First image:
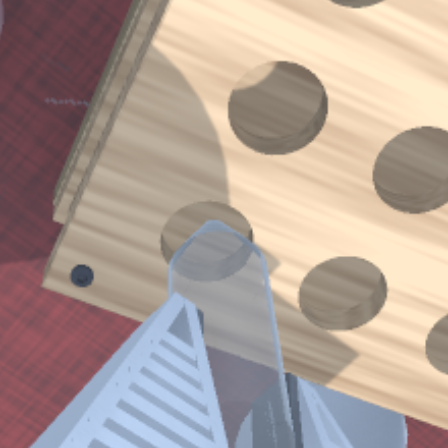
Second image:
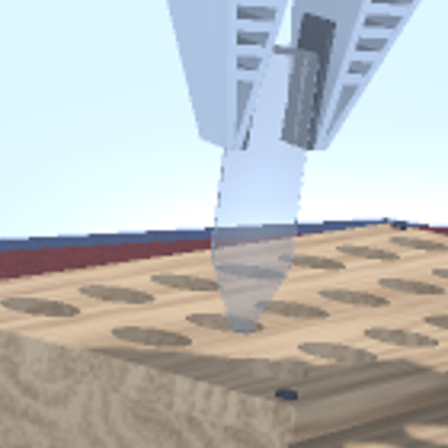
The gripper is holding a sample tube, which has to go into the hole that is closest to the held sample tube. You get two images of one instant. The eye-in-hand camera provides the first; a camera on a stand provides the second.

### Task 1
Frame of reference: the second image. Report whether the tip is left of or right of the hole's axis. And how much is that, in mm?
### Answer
left, 5.9 mm

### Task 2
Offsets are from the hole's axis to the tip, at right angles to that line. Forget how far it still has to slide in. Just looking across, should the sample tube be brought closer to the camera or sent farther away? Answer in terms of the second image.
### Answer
closer

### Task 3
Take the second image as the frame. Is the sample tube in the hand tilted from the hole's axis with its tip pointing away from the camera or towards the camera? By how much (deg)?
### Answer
0 degrees
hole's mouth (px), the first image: (207, 242)
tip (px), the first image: (213, 229)
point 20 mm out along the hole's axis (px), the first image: (212, 307)
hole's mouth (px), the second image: (267, 368)
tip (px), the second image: (241, 331)
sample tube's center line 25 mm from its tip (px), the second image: (258, 202)
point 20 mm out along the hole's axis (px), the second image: (281, 266)
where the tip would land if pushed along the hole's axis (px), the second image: (237, 362)
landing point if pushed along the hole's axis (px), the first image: (212, 211)

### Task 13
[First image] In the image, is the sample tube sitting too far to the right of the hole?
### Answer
Yes

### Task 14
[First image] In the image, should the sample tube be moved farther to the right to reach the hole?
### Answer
No

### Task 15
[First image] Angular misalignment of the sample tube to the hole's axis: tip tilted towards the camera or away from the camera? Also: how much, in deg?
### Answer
0 degrees
